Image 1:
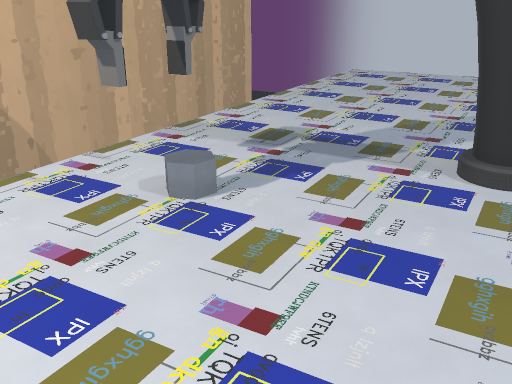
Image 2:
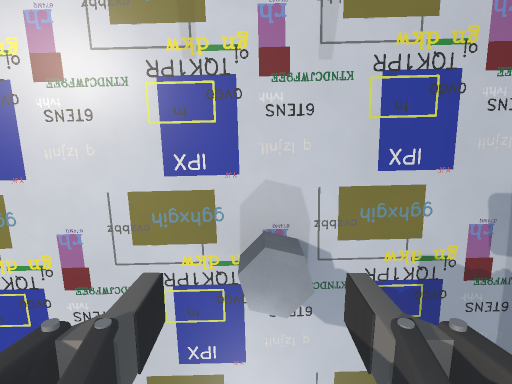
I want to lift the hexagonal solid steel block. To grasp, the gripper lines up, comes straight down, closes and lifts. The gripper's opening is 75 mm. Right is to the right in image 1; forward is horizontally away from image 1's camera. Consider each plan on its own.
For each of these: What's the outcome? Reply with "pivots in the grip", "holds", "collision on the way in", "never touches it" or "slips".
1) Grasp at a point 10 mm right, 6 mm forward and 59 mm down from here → never touches it
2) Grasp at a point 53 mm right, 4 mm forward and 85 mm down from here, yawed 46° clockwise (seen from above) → collision on the way in
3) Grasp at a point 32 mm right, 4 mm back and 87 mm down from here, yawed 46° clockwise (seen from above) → holds
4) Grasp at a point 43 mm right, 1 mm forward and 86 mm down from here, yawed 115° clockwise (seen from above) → holds
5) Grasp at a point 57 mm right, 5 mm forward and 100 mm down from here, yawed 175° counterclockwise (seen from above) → collision on the way in
